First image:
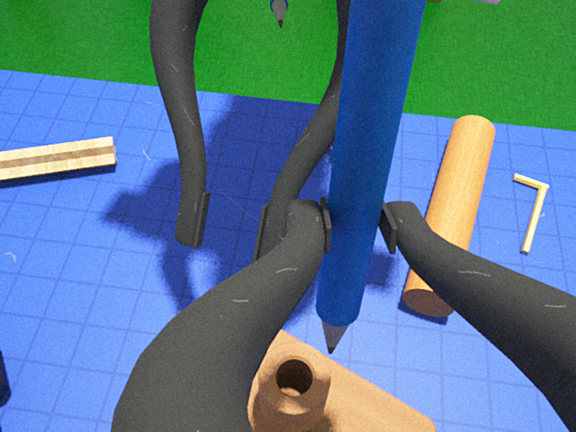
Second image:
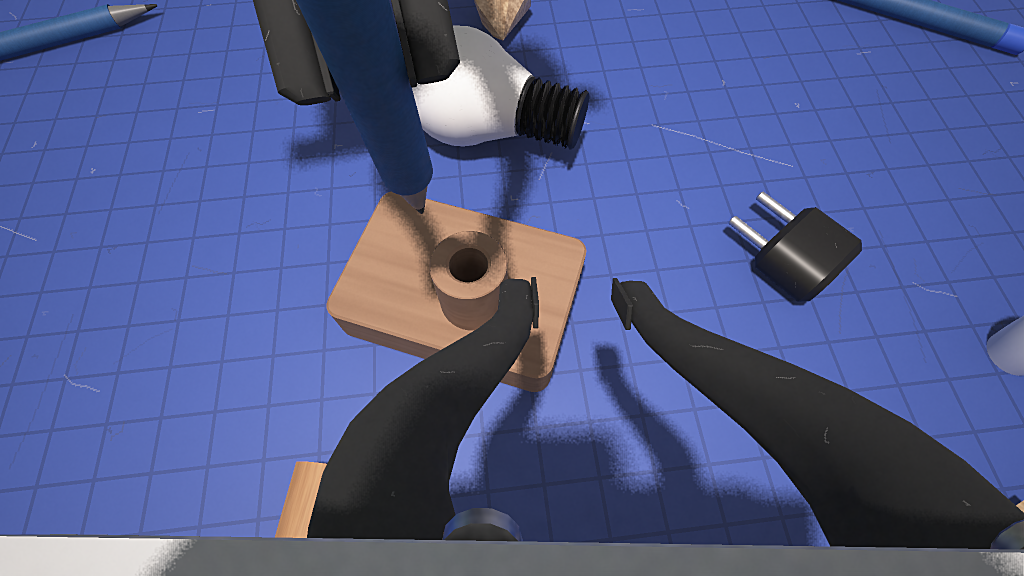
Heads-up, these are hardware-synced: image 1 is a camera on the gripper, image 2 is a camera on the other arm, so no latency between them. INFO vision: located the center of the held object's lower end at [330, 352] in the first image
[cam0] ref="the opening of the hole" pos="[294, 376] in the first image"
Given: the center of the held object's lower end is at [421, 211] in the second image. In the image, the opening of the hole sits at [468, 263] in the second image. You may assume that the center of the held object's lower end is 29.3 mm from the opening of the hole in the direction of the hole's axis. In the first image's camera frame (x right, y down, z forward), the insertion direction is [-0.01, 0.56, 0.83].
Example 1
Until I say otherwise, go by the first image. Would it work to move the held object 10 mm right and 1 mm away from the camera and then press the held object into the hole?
No. That move goes the wrong way. Tilt the held object's top 11° toward the camera, pivoting on its lower end. Move the held object 10 mm left and 1 mm away from the camera. Then push it straight in.
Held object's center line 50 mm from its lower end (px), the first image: [348, 238]
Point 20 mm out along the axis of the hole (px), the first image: [295, 355]
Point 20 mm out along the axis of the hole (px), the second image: [462, 229]
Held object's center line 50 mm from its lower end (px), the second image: [379, 97]
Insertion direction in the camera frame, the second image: [0.01, 0.43, 0.90]
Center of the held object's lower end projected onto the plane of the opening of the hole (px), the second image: [436, 264]
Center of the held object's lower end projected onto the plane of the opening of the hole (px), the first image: [323, 383]
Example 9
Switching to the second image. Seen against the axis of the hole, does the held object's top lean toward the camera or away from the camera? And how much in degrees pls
Toward, 11°
